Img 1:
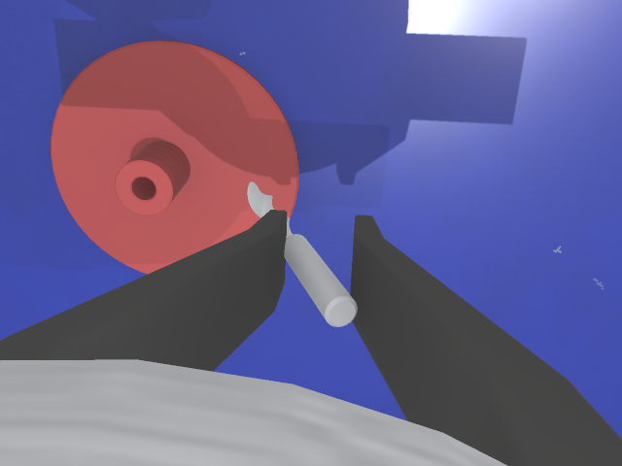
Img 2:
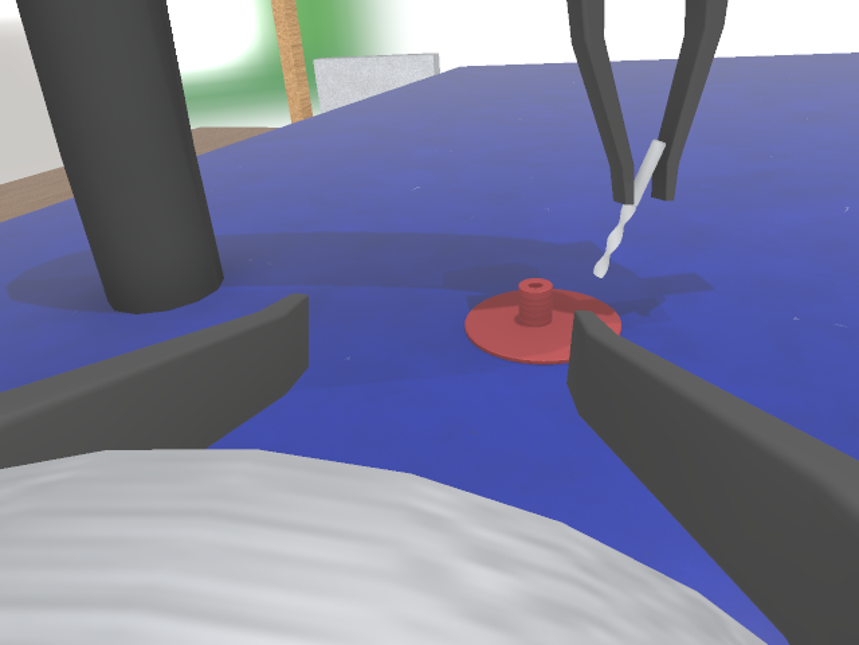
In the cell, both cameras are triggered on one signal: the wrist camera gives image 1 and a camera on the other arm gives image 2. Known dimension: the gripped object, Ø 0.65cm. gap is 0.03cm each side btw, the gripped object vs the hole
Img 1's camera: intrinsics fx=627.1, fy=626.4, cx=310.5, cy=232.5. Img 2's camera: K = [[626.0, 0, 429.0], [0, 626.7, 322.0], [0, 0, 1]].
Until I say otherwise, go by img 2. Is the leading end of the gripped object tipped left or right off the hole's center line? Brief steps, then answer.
Leading end at [597, 275]
50 mm back along its center line: [641, 182]
If it were straight, that would be at [602, 178]
The difference has a component of 39.6 px right
At about 2.19 px/mm, that's 39.6 / 2.19 = 18.1 mm
Its tail end leans asin(18.1 / 50) = 21° that way, so its leading end points left
Answer: Left

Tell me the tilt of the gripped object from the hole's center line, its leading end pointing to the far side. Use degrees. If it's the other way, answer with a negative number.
-9

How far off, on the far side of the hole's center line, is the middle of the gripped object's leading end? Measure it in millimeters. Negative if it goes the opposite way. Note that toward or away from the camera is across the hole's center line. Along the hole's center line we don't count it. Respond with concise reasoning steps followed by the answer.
Img 2: leading end at [597, 275], hole at [535, 284]
Img 1: leading end at [254, 191], hole at [143, 189]
Let g be the gap along the axis, d the offset away from img 2's camera, and s the offset to the right in img 2
s ≈ 30.7 mm
In img 2 it looks 4.4 mm out along the axis: 0.91 g + 0.41 d - 0.02 s = 4.4
In img 1 it looks -19.9 mm out along the axis: 0.47 g - 0.79 d - 0.39 s = -19.9
Solving: g = 0.8 mm, d = 10.5 mm
Answer: 10.5

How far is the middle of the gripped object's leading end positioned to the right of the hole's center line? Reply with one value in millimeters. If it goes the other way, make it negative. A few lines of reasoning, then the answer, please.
Leading end at [597, 275], hole at [535, 284]
Gap along the axis ≈ 0.8 mm
Pushed straight in, it lands at [597, 277]
Its miss has a component of 61.8 px right
Scale that way ≈ 2.01 px/mm
Offset = 61.8 / 2.01 = 30.7 mm
Answer: 30.7
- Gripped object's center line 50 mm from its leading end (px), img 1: [309, 267]
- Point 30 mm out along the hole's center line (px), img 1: [103, 232]
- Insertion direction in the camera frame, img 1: [0.08, -0.41, 0.91]
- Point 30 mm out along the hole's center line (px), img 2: [535, 228]
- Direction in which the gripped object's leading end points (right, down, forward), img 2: [-0.31, 0.87, 0.38]
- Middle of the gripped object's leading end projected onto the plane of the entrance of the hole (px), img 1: [254, 190]
